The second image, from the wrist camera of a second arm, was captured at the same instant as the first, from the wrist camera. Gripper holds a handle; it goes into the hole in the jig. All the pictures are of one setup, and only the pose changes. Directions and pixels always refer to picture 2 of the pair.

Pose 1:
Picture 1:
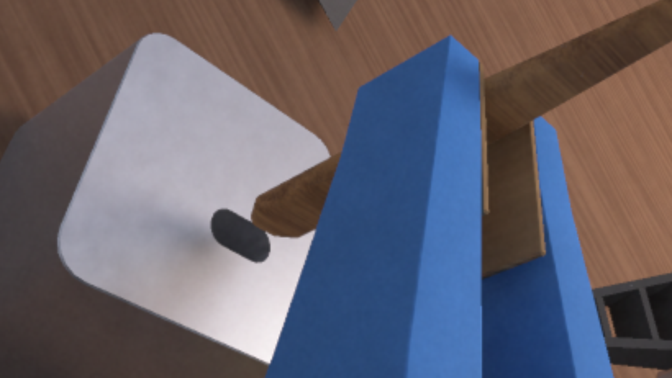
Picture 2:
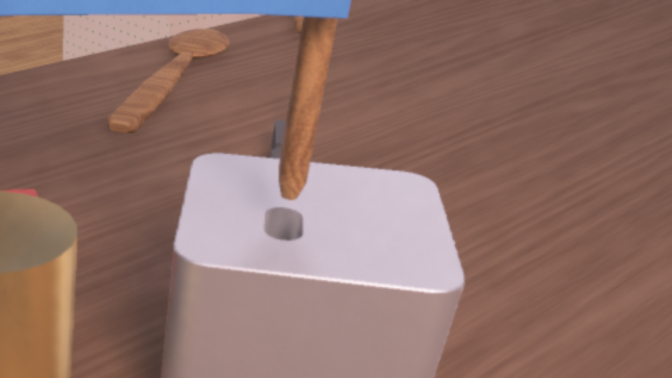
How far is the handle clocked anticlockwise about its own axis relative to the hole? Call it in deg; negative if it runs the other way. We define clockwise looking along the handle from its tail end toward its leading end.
0.0
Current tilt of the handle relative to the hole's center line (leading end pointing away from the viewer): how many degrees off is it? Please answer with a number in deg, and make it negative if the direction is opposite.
0.0
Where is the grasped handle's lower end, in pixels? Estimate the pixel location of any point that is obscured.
(289, 191)
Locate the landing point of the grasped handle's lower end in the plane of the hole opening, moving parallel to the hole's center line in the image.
(283, 223)
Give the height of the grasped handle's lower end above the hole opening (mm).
7

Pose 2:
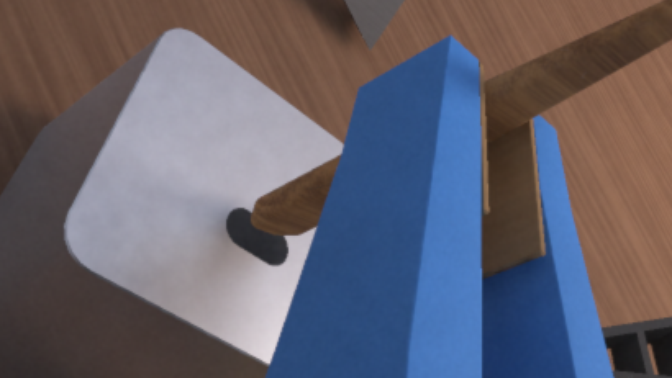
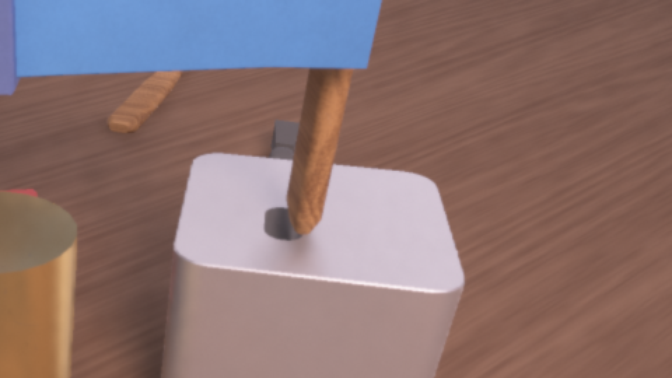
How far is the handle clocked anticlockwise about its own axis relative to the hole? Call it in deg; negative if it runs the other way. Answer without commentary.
13.4
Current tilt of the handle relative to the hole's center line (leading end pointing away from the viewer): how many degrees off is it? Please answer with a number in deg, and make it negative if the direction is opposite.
1.9
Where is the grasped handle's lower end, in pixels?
(300, 225)
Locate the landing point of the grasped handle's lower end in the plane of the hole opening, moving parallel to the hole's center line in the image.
(299, 226)
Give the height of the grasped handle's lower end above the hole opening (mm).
0

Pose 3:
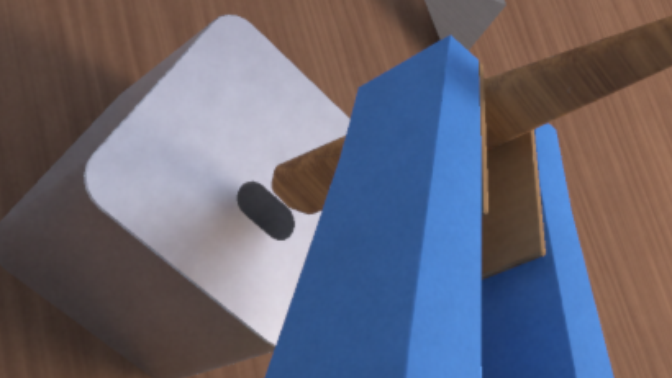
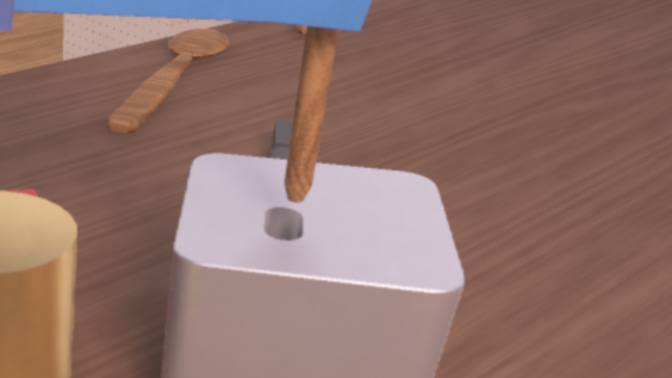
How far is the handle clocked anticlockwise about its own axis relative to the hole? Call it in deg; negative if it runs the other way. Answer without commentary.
-3.0
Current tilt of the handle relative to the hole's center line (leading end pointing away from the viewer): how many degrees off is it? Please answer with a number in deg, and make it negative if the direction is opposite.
2.8
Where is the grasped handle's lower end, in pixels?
(296, 194)
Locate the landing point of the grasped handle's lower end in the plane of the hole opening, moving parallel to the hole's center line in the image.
(290, 222)
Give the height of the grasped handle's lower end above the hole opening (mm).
6
